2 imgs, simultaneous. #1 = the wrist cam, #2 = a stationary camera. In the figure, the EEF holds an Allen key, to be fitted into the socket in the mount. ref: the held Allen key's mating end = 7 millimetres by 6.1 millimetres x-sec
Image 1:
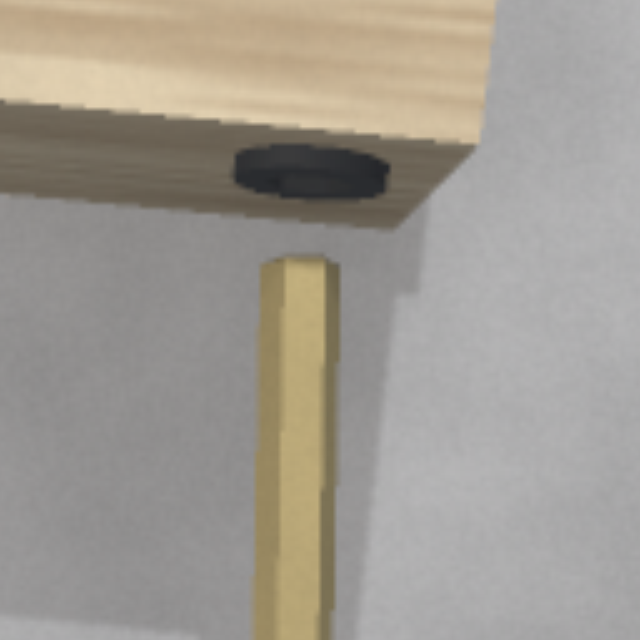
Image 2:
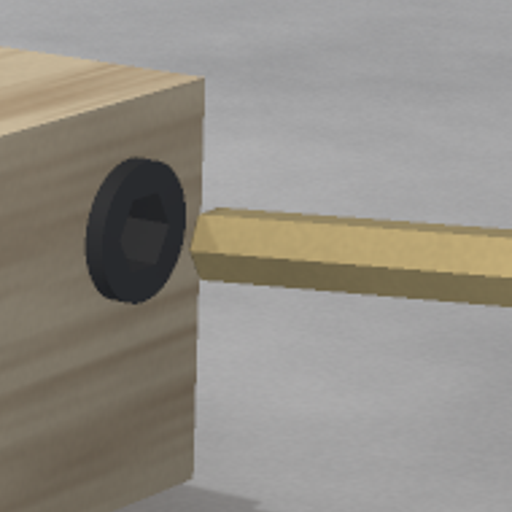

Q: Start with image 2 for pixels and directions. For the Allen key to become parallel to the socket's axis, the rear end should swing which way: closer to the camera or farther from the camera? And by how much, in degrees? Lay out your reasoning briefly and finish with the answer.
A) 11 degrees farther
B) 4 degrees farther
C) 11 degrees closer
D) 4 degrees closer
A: If it were straight, the Allen key would be seen about 57° from end-on
It's seen about 61° from end-on
Its rear end leans 61 - 57 = 4° farther from the camera, so its tip points closer to the camera
Final answer: D
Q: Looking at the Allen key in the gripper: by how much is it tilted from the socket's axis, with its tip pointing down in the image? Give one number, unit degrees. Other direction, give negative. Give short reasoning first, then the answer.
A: Tip at x=205, y=243
20 mm back along its center line: x=404, y=259
If it were straight, that would be at x=394, y=278
The difference has a component of 19.9 px up in the image
At about 11.45 px/mm, that's 19.9 / 11.45 = 1.7 mm
Its rear end leans asin(1.7 / 20) = 5° that way, so its tip points down in the image
Final answer: 5
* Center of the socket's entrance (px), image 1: x=309, y=184
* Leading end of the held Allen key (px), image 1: x=300, y=262
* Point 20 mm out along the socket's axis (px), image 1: x=283, y=413
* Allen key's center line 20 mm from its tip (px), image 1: x=295, y=490
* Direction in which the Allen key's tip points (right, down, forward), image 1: [0.02, -1.00, -0.01]
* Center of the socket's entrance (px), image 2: x=144, y=232
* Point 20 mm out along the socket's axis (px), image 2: x=329, y=266
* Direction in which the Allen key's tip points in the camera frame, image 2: [-0.80, -0.13, 0.58]
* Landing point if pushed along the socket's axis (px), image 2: x=144, y=232
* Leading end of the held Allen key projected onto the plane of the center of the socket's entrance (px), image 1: x=309, y=184
